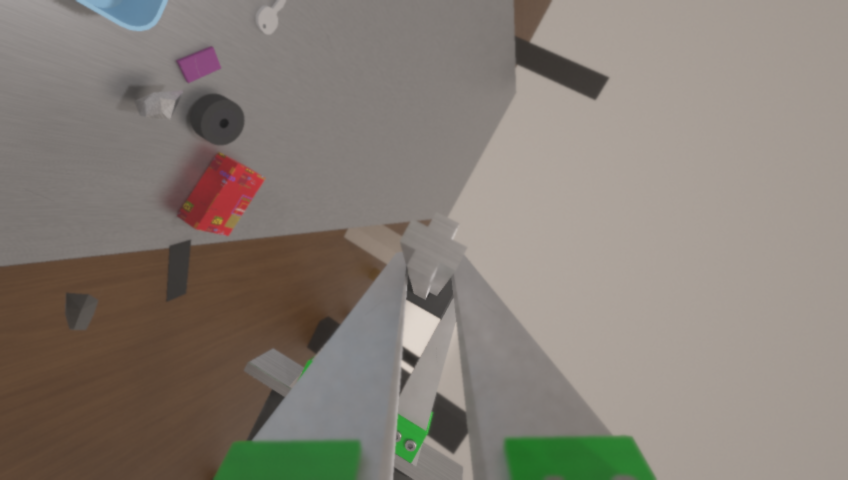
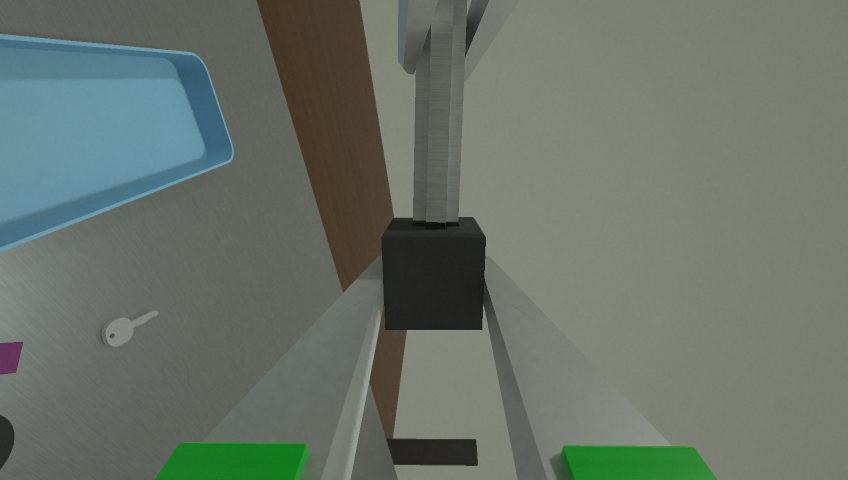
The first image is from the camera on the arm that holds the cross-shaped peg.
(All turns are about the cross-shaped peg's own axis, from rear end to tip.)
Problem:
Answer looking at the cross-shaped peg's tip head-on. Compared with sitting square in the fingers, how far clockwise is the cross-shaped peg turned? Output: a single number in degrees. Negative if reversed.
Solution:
-29

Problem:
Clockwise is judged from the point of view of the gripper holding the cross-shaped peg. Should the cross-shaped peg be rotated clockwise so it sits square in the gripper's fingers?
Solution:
no

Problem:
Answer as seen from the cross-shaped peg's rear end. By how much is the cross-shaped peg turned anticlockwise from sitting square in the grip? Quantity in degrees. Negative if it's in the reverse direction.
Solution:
-29

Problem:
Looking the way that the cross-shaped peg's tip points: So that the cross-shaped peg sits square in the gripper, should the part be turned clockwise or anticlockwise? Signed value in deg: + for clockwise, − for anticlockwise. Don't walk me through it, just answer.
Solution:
-29
